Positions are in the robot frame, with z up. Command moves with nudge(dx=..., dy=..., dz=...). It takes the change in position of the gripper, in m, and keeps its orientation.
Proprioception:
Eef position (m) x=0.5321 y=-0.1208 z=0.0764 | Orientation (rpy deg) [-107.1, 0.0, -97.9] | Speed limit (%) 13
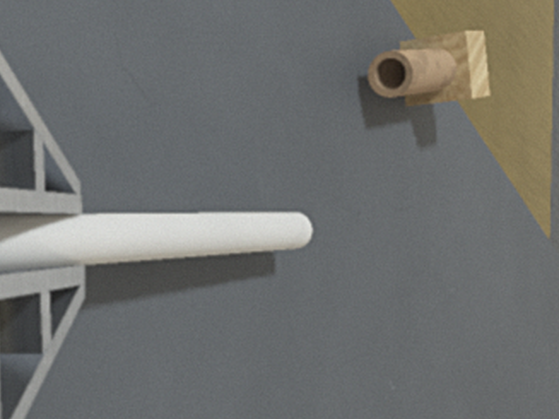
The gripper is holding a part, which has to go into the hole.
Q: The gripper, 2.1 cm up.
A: nudge(dx=0.0000, dy=0.0000, dz=0.0210)
